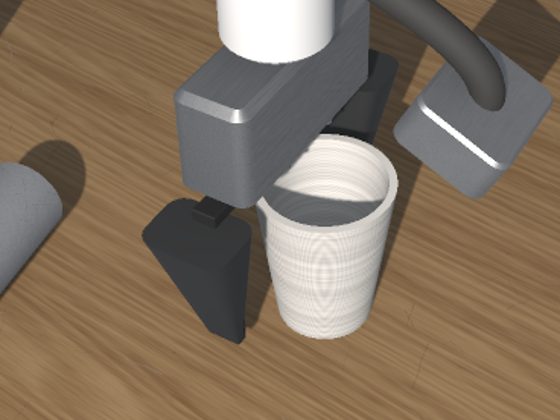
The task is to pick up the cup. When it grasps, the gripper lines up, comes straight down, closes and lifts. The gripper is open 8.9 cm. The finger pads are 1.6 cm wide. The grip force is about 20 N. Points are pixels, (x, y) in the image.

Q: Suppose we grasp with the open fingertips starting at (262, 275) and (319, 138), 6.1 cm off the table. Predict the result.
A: It's held firmly, and lifts cleanly.
